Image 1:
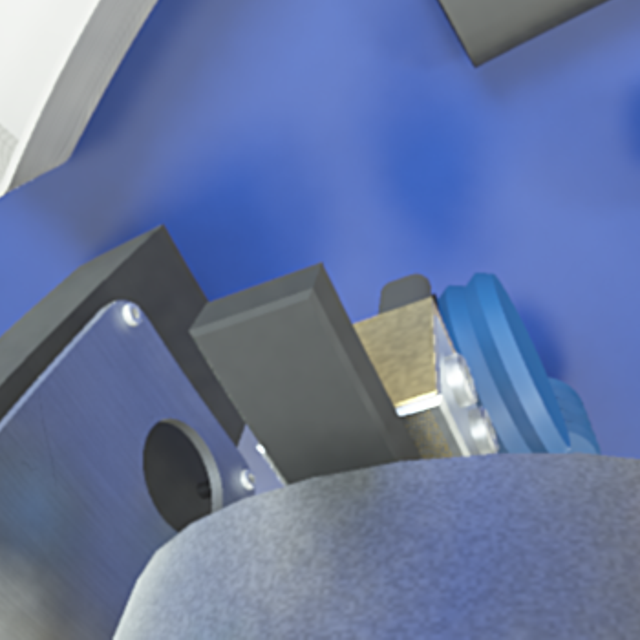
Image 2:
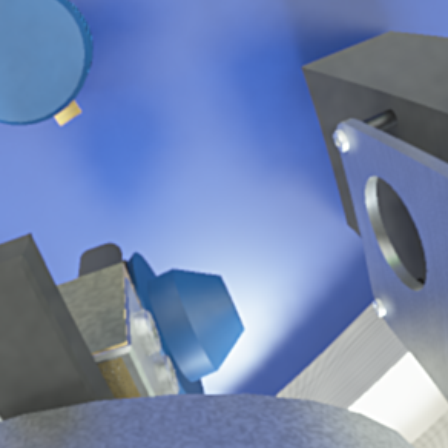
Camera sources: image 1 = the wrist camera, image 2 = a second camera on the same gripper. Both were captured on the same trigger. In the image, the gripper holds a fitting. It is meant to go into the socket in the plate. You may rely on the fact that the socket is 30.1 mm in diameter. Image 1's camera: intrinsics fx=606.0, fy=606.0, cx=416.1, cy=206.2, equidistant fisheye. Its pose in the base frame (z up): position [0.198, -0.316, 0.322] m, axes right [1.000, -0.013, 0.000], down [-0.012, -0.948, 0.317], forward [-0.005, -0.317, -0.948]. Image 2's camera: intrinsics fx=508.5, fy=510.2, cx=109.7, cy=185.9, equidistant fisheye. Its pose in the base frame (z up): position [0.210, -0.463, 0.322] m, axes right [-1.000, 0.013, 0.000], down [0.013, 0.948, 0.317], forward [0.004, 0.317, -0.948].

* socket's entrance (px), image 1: [184, 477]
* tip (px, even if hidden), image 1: [345, 437]
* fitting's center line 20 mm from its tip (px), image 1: [429, 404]
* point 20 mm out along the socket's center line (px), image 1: [252, 459]
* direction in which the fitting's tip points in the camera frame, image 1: [-0.89, 0.44, 0.15]
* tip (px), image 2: [233, 302]
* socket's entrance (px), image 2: [394, 234]
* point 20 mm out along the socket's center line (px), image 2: [323, 268]
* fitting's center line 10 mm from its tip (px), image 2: [194, 320]
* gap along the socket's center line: 4.31 cm
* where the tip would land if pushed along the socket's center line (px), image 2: [393, 229]
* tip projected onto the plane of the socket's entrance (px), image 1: [187, 481]
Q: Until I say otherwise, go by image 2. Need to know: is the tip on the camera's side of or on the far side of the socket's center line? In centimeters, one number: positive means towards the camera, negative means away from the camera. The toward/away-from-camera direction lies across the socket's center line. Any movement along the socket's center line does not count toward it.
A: 0.08
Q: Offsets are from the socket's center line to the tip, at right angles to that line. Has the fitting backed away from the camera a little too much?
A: No
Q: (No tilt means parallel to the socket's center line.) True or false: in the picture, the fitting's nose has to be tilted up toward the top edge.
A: False
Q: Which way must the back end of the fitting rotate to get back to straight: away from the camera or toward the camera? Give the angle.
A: Toward the camera, 2.0°
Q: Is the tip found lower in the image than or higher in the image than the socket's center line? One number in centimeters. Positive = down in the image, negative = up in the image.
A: -0.10
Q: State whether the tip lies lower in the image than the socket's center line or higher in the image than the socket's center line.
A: higher
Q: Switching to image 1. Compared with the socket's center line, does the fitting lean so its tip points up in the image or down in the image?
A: down
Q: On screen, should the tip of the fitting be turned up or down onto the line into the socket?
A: up
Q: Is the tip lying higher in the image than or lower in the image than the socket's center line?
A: lower
